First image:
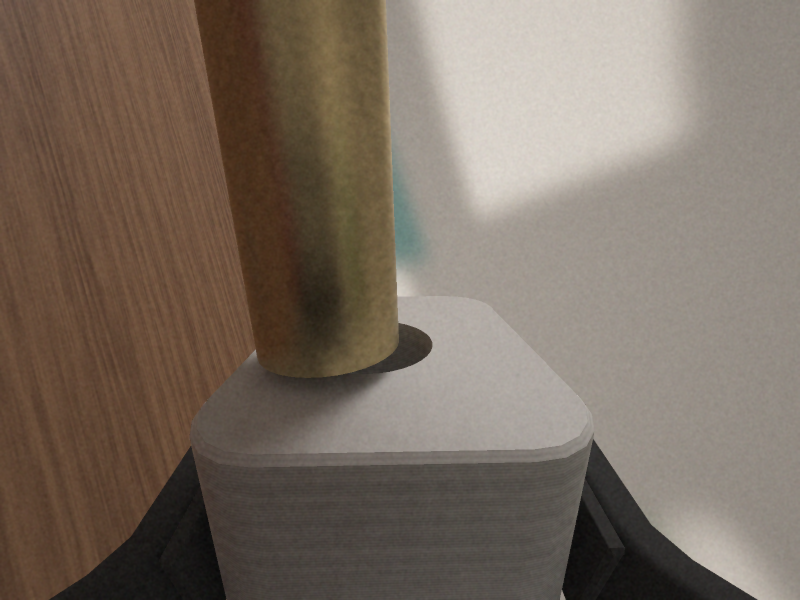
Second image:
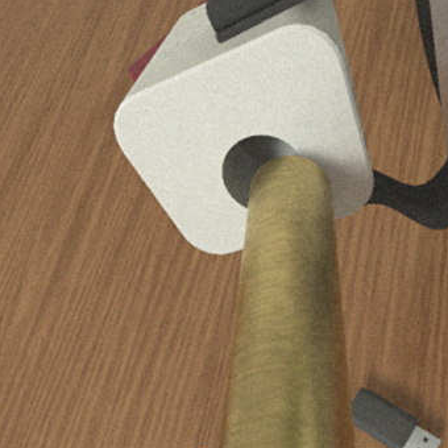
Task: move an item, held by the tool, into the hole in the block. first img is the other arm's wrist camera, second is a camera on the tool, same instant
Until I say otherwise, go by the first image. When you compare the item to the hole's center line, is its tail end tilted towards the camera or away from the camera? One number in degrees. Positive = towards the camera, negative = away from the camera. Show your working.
Tip at (331, 342)
30 mm back along its center line: (302, 67)
If it were straight, that would be at (312, 66)
The difference has a component of 1.4 px away from the camera
At about 4.35 px/mm, that's 1.4 / 4.35 = 0.3 mm
Its tail end leans asin(0.3 / 30) = 1° that way, so its tip points towards the camera
So: -1

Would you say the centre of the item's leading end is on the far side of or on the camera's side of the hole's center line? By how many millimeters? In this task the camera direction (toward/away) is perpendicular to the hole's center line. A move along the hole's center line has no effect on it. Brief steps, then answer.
The first image: tip at (331, 342), hole at (370, 342)
The second image: tip at (291, 194), hole at (264, 176)
Let g be the gap along the axis, d the offset away from the first image's camera, and s the offset to the right in the first image
s ≈ -5.2 mm
In the first image it looks 0.2 mm out along the axis: 0.91 g + 0.41 d + 0.03 s = 0.2
In the second image it looks 6.0 mm across the axis (right is positive): -0.78 d - 0.62 s = 6.0
Solving: g = 2.0 mm, d = -3.6 mm
So: 3.6 mm to the camera's side
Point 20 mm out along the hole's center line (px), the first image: (365, 194)
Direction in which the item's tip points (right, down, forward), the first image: [0.03, 0.96, 0.28]
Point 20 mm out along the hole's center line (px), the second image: (257, 235)
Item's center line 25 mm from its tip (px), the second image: (289, 276)
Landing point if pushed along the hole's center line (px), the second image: (291, 189)
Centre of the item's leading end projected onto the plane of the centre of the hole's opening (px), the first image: (332, 356)
